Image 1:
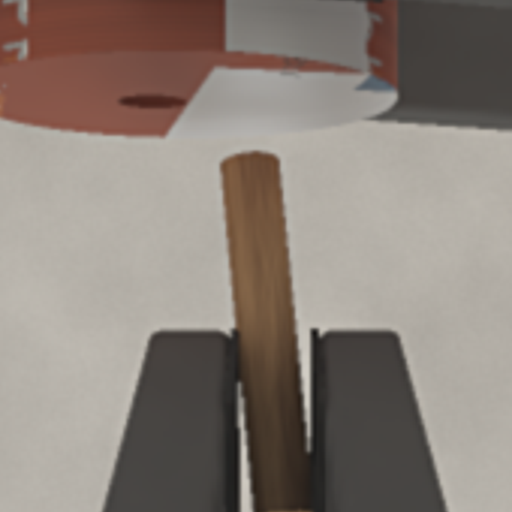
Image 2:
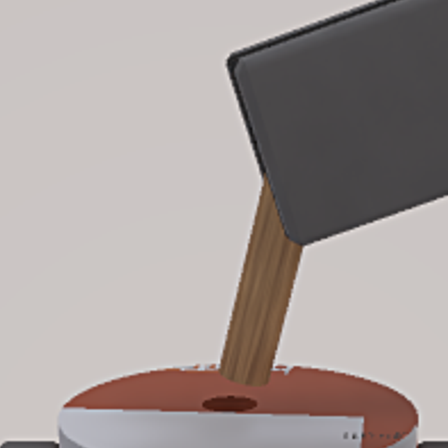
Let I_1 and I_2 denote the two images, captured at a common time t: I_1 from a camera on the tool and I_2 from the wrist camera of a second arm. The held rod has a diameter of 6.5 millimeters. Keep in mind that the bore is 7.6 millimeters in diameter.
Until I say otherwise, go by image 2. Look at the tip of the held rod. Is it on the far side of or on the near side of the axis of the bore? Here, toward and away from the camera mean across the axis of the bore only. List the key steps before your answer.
Image 2: tip at (243, 375), bore at (229, 404)
Image 1: tip at (249, 163), bore at (152, 101)
Let g be the gap along the axis, d the offset away from image 2's camera, and s the offset to the right in image 2
s ≈ 1.8 mm
In image 2 it looks 3.6 mm out along the axis: 0.96 g + 0.29 d = 3.6
In image 1 it looks 10.5 mm across the axis (right is positive): -1.0 d - 0.02 s = 10.5
Solving: g = 6.9 mm, d = -10.5 mm
Answer: near side
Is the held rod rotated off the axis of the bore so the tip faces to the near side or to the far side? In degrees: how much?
5° to the far side
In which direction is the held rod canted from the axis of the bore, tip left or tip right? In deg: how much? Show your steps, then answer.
Tip at (243, 375)
10 mm back along its center line: (262, 300)
If it were straight, that would be at (243, 296)
The difference has a component of 19.1 px right
At about 8.15 px/mm, that's 19.1 / 8.15 = 2.3 mm
Its back end leans asin(2.3 / 10) = 13° that way, so its tip points left
Answer: 13° left
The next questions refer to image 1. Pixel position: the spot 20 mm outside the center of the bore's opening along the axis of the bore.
(152, 284)
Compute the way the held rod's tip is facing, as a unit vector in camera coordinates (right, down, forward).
[-0.10, -0.97, 0.23]
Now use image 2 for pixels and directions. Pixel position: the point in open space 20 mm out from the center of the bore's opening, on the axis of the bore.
(228, 256)
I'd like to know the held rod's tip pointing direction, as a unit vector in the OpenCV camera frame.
[-0.23, 0.87, 0.44]
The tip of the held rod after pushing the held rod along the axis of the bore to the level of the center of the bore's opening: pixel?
(244, 428)
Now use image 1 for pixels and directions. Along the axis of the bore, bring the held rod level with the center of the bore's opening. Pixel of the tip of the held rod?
(249, 99)
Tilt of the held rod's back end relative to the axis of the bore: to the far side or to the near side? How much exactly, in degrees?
14° to the near side
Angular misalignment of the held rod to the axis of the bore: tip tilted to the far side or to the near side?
far side
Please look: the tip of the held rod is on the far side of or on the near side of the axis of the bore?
near side
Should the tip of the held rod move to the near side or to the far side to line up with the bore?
far side
